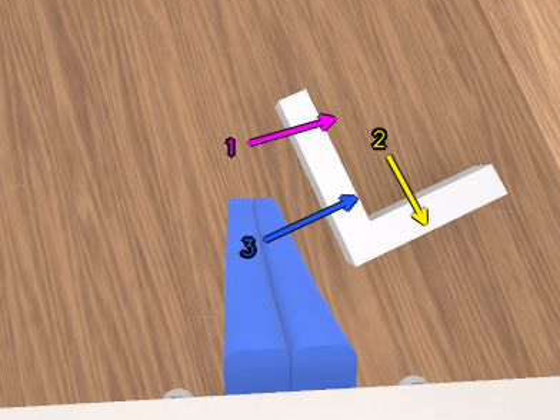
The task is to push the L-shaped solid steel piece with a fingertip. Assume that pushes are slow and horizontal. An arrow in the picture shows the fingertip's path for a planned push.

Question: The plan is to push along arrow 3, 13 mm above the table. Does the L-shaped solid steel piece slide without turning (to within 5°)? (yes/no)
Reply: yes
